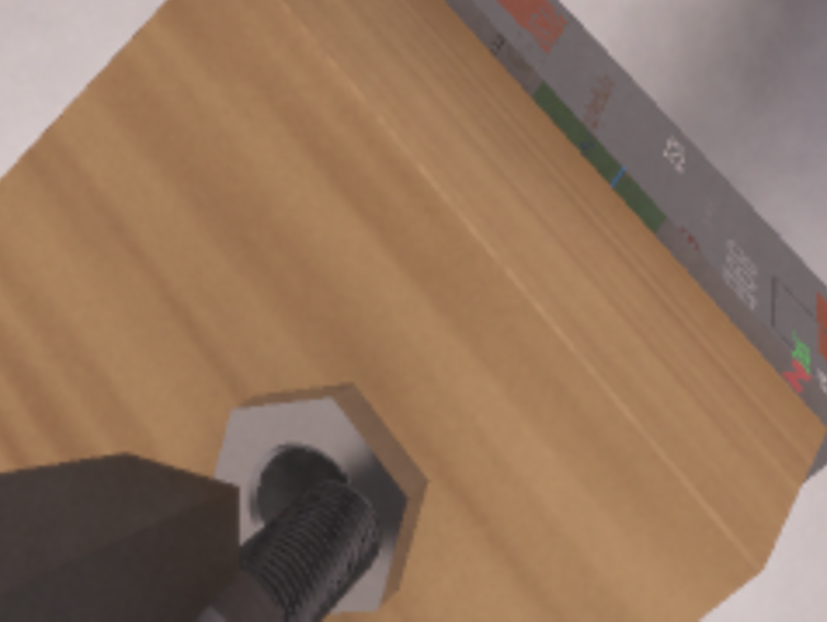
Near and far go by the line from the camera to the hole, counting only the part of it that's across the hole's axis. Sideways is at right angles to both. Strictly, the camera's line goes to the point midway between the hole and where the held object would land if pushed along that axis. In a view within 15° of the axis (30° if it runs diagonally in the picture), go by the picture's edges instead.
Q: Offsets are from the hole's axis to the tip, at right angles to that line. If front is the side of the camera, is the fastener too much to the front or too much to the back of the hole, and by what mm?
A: Too much to the front, 2.8 mm.
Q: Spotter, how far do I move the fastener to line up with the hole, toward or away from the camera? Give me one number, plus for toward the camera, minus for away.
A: -2.8 mm
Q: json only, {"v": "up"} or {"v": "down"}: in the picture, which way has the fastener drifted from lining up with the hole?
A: {"v": "down"}
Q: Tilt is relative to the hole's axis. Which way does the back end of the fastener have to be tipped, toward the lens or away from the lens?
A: Away from the lens
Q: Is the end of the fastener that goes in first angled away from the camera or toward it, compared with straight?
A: away
